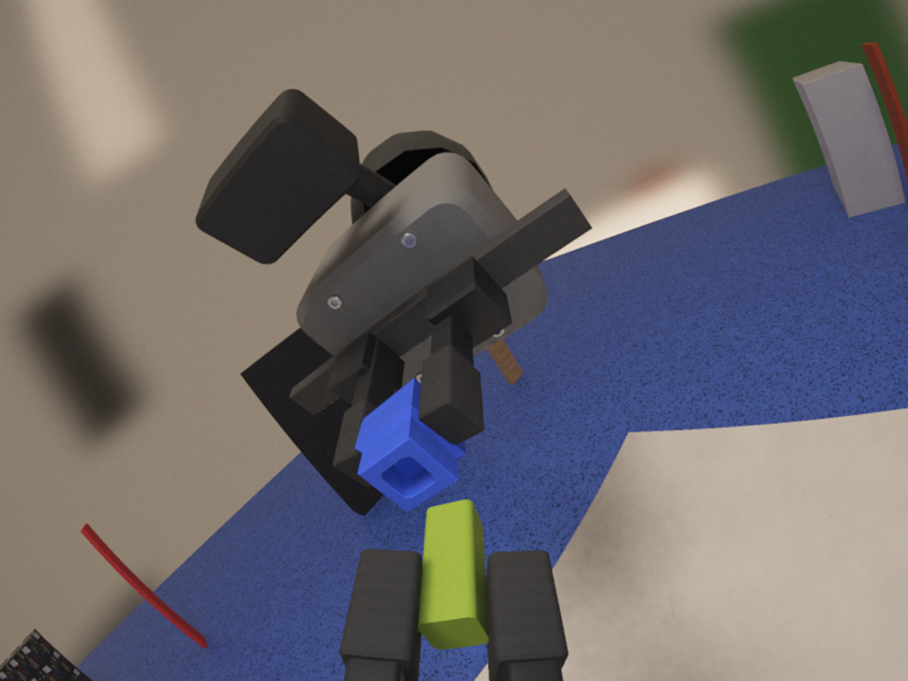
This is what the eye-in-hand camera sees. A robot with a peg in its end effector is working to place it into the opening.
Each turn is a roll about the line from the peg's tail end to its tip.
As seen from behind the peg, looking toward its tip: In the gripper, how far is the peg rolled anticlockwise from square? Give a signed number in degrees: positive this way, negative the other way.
+18
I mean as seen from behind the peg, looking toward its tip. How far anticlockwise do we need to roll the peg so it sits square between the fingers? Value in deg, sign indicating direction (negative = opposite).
-18
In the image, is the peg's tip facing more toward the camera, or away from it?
Away
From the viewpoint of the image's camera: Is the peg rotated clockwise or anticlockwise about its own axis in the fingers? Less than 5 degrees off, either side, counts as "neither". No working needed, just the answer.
Anticlockwise
